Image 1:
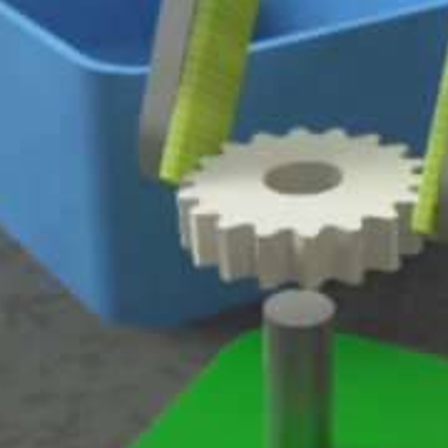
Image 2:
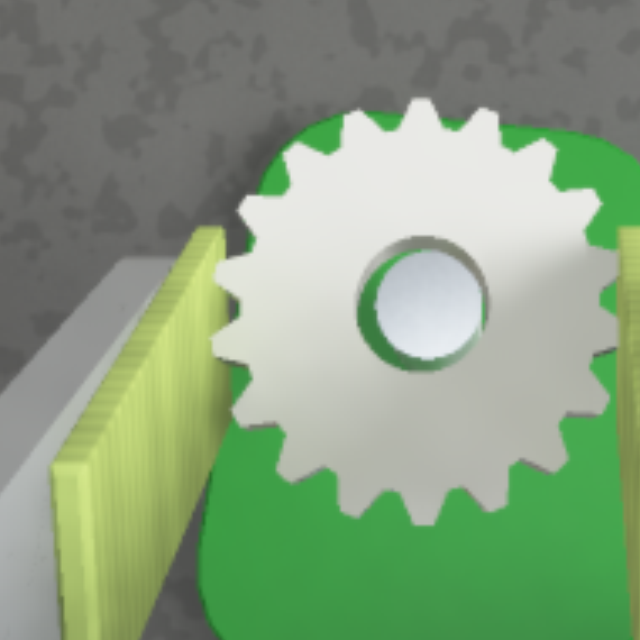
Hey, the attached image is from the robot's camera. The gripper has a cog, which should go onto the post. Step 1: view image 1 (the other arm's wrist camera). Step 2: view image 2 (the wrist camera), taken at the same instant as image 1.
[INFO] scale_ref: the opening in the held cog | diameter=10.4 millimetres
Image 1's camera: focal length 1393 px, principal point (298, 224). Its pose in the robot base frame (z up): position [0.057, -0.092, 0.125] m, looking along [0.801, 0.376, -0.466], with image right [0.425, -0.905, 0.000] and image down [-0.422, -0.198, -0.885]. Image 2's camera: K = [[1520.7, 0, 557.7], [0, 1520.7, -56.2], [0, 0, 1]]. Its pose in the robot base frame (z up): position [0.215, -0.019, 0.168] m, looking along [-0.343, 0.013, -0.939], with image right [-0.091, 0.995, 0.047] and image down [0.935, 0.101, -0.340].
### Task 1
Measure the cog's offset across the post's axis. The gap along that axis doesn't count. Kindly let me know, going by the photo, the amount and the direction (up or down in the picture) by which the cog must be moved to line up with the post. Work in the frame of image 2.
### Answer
Up, 2.0 mm
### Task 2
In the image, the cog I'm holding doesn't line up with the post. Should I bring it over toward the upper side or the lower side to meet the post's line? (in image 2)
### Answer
upper
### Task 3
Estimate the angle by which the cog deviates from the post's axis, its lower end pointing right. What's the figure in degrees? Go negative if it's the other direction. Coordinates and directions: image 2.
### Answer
-3
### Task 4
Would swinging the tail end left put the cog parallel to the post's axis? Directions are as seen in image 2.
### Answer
Yes
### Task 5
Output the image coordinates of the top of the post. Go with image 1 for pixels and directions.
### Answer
(299, 307)
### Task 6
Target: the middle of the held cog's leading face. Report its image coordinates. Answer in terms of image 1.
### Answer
(305, 228)
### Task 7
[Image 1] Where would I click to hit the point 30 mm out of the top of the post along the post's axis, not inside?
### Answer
(298, 96)
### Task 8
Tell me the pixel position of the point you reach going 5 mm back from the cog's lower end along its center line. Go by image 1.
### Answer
(304, 193)
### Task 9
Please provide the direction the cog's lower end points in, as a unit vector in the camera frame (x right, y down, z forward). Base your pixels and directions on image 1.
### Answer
[0.05, 0.89, 0.45]
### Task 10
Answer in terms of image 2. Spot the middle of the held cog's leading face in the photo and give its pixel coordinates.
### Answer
(421, 313)
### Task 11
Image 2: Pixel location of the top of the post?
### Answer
(429, 303)
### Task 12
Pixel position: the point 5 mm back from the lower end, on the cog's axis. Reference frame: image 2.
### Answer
(422, 306)
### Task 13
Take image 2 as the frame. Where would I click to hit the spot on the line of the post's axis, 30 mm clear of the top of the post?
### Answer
(414, 253)
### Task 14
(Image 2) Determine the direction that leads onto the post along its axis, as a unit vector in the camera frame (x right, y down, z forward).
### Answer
[-0.05, 0.34, 0.94]
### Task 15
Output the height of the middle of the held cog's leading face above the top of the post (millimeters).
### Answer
10.8
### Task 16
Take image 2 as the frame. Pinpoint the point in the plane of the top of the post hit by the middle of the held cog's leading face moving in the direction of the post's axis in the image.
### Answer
(426, 327)
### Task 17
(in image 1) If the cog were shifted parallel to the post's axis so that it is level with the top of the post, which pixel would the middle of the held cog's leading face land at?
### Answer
(305, 300)
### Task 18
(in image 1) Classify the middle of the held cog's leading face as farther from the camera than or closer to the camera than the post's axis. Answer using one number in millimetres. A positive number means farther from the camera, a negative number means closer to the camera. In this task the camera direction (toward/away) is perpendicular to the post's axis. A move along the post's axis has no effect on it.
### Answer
+1.9
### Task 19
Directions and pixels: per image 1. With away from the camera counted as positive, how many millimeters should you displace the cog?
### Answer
-1.9 mm
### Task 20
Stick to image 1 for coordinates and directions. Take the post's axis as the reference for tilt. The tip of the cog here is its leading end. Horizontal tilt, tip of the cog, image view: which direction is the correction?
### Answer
Left
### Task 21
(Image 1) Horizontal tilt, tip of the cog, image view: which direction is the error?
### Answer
Right
